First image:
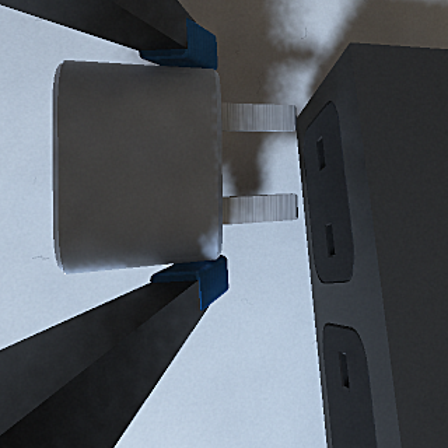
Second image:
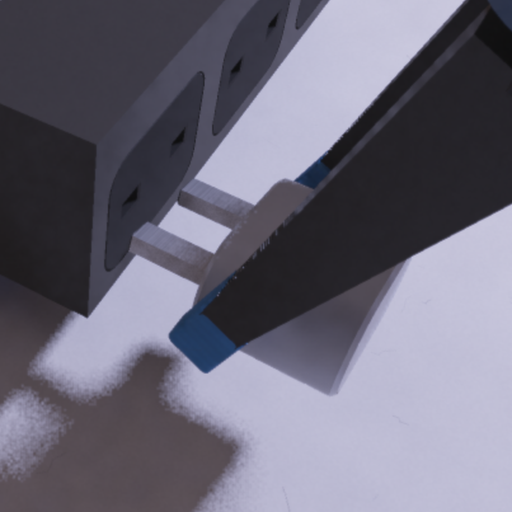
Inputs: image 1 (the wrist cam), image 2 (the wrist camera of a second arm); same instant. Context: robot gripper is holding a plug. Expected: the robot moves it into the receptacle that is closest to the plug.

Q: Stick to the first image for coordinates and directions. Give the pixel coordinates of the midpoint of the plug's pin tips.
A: (295, 162)

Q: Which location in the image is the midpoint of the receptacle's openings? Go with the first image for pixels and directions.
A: (325, 195)

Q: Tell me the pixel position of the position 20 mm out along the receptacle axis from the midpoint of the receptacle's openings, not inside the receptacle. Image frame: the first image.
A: (242, 202)

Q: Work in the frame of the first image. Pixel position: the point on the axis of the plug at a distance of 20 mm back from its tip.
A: (210, 164)

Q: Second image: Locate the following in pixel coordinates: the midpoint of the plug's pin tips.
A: (161, 212)

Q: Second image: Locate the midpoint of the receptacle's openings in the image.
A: (155, 172)

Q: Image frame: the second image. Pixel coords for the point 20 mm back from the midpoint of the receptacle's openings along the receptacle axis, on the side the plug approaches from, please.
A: (238, 207)

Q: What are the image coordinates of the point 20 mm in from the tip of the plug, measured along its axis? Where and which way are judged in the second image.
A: (246, 252)

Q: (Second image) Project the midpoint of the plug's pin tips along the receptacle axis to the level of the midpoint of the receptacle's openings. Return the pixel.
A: (134, 200)

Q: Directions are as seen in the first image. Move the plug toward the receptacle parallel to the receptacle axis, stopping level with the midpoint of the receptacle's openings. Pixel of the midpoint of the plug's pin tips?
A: (320, 161)

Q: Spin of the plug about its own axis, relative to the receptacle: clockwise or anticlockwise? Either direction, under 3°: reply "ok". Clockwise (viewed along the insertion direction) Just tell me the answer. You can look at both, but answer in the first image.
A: clockwise

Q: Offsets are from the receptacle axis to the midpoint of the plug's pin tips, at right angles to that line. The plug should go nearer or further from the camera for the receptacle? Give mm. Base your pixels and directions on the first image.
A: Nearer, 3 mm.

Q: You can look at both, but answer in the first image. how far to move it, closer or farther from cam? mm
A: closer, 3 mm

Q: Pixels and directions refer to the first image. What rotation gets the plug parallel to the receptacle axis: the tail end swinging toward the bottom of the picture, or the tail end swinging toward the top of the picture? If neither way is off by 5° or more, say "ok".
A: ok

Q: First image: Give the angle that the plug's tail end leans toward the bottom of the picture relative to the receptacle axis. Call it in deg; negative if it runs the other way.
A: -1

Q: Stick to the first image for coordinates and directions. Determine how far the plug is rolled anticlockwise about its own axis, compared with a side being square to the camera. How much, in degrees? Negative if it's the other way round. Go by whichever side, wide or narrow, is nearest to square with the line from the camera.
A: 0

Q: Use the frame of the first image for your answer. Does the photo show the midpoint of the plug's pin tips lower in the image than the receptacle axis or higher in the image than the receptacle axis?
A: higher

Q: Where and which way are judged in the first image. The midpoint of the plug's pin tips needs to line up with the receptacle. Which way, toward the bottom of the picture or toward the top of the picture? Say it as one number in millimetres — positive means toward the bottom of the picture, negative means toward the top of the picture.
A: 9

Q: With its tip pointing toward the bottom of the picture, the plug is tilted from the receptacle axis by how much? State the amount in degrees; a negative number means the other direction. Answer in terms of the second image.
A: -1

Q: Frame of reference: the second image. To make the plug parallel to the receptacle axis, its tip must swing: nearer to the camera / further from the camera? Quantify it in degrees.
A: nearer, 1°
